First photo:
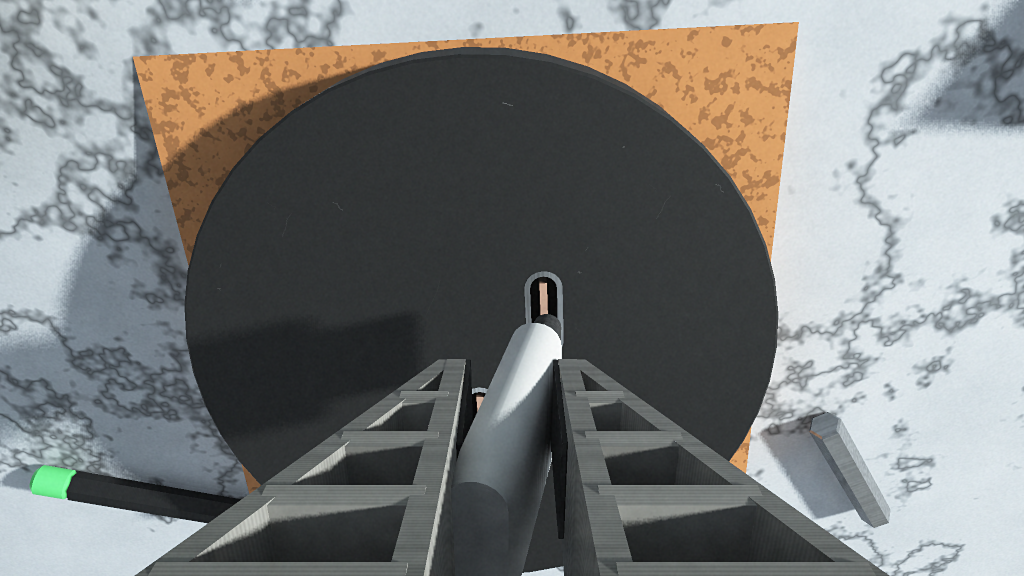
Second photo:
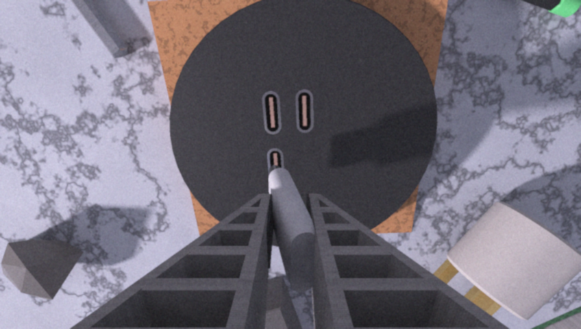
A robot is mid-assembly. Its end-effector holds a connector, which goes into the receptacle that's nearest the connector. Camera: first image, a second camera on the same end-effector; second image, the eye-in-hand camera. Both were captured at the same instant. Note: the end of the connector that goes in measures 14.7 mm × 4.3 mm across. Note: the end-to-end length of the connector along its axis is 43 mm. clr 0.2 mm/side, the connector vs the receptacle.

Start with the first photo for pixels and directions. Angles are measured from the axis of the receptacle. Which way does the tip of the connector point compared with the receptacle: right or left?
Right
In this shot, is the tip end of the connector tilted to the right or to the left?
It's tilted to the right.
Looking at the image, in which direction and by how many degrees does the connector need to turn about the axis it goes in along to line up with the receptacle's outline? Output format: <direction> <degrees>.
counterclockwise 3
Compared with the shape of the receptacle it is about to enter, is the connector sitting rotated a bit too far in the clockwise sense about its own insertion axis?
Yes
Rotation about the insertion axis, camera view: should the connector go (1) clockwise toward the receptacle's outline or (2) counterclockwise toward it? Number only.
2
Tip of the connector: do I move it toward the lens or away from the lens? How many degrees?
Toward the lens, 2°
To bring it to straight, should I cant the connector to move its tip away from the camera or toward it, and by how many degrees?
Tip toward the camera, 2°
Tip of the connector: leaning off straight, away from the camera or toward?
Away
